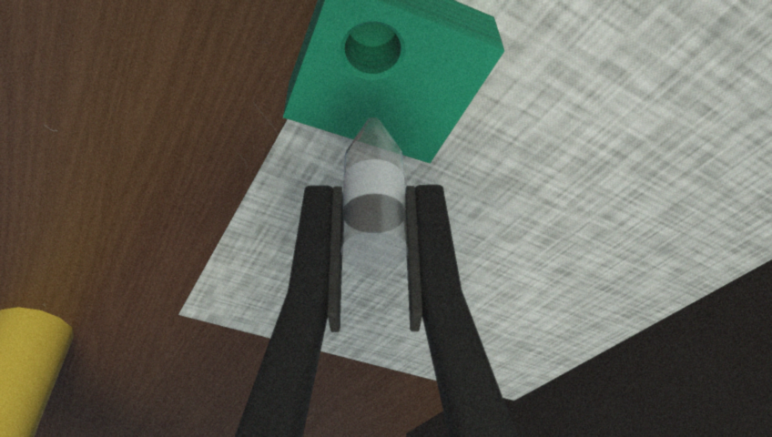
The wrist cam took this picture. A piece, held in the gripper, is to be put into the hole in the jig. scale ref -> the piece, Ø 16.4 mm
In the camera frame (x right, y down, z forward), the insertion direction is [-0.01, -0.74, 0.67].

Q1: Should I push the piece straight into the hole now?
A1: Not yet. Tilt the piece's tail end 4° toward the camera, pivoting on its leading end. Shift the piece 2 mm away from the camera. Then guide it straight in.
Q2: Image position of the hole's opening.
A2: (372, 52)
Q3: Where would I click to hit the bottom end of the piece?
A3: (373, 122)
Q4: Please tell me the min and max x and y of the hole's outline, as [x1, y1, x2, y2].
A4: [344, 25, 401, 76]
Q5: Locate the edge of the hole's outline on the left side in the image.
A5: (344, 52)
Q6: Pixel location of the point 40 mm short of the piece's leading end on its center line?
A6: (374, 229)
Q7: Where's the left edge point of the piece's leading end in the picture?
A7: (366, 122)
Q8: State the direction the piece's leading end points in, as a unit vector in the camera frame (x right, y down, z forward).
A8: [-0.01, -0.78, 0.62]
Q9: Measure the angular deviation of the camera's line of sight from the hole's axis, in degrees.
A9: 31°
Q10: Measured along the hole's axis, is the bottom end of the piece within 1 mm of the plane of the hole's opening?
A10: no
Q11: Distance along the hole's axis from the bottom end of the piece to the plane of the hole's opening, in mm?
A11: 42 mm
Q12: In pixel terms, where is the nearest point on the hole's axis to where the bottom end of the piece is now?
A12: (373, 128)
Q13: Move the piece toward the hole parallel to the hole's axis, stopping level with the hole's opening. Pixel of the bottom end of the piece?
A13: (372, 46)
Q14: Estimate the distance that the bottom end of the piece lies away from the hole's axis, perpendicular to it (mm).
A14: 2 mm
